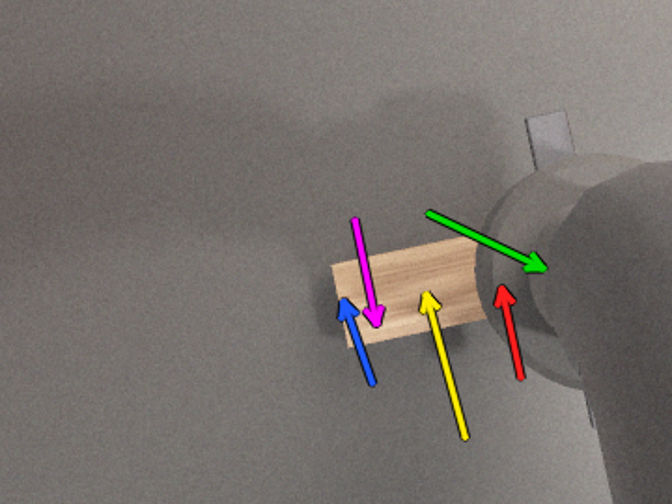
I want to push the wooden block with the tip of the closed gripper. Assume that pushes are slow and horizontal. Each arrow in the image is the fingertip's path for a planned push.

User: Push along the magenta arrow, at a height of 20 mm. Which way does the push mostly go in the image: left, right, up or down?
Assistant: down

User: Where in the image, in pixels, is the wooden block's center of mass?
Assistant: (425, 286)

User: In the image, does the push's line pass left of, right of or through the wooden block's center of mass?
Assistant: Left of it

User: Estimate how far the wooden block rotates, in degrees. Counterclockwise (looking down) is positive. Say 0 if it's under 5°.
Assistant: 40
